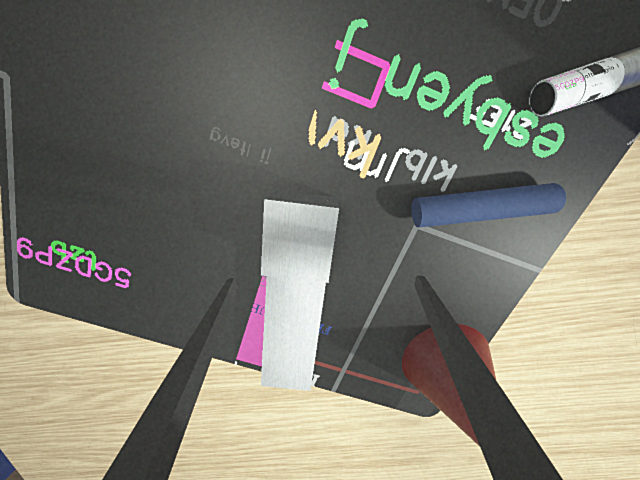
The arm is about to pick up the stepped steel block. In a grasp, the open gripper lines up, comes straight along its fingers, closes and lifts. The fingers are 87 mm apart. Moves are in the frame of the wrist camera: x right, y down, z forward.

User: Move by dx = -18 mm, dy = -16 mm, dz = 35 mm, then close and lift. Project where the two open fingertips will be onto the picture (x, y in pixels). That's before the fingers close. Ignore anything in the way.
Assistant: [225, 247] and [364, 245]

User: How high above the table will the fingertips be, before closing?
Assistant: 18 mm

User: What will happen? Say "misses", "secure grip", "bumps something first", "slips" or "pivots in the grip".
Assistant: pivots in the grip

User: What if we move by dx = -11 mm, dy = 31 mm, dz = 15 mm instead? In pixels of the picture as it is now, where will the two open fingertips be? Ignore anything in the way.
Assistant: [225, 333] and [384, 331]

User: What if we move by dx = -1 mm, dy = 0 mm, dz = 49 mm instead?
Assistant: [259, 270] and [386, 268]

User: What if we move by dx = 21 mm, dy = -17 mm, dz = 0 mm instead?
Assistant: [278, 247] and [458, 244]

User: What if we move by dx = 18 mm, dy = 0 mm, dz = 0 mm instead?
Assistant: [273, 282] and [452, 280]
